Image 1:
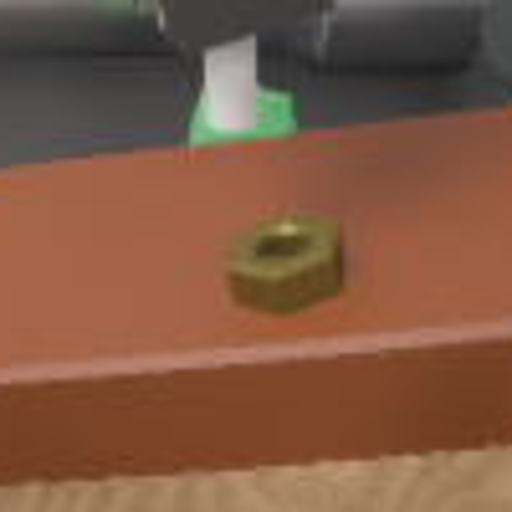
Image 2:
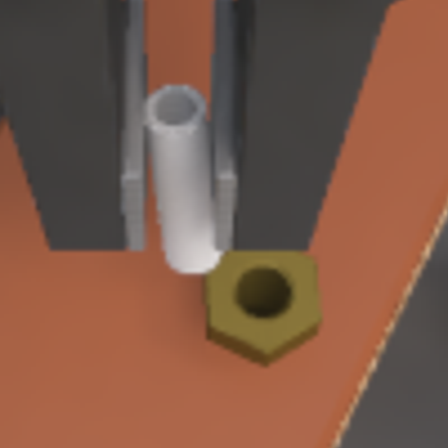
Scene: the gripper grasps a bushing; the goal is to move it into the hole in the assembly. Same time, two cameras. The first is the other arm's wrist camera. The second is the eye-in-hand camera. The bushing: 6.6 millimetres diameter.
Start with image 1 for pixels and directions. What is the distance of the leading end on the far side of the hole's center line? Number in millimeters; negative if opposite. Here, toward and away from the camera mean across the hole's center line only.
8.5
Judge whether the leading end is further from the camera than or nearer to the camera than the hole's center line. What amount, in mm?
further, 8.5 mm
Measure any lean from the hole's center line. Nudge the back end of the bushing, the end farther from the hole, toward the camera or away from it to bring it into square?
Toward the camera
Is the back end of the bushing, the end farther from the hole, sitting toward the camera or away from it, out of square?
Away from it
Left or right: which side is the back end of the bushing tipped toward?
Right
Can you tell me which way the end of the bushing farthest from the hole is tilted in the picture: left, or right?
Right
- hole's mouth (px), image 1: (281, 242)
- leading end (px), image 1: (234, 123)
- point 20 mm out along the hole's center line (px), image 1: (251, 106)
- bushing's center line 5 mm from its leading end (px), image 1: (231, 86)
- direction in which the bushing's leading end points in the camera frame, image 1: [0.05, 0.95, 0.31]
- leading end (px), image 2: (193, 249)
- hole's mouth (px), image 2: (263, 290)
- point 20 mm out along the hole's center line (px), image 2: (273, 225)
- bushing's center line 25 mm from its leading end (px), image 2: (175, 114)
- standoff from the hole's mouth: 14.1 mm
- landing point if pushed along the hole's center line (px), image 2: (192, 293)
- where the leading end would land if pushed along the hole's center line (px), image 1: (255, 215)
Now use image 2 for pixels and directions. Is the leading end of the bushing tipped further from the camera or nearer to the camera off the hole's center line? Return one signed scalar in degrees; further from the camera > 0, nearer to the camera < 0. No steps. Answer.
-10
